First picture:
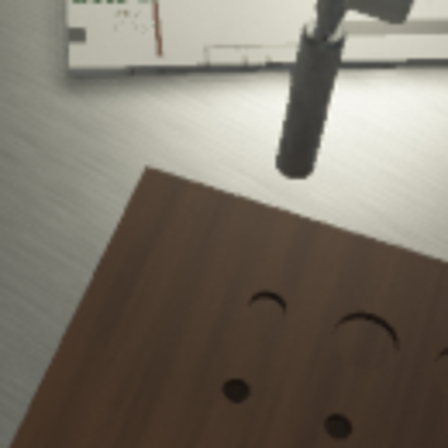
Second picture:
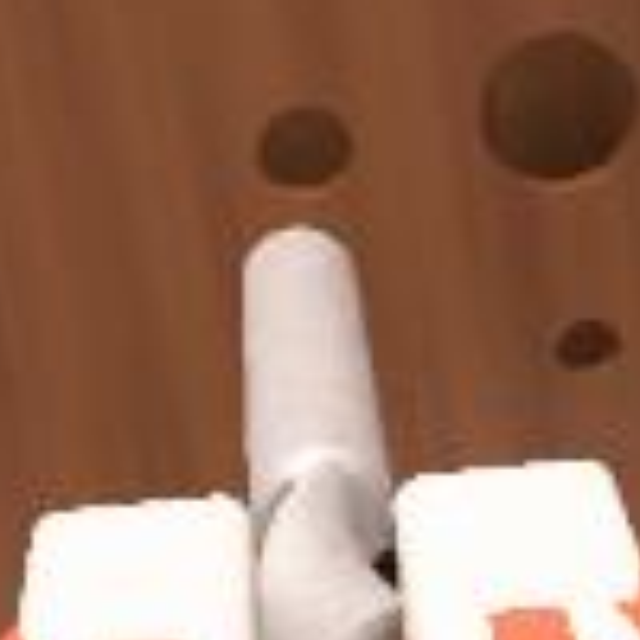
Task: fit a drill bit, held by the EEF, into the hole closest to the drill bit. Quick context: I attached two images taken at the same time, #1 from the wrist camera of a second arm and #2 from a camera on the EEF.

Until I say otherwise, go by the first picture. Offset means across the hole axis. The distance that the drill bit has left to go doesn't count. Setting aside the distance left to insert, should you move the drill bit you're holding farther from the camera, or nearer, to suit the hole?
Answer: Nearer

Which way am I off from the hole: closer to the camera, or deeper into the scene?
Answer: Deeper into the scene.

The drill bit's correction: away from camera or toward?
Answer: Toward the camera.
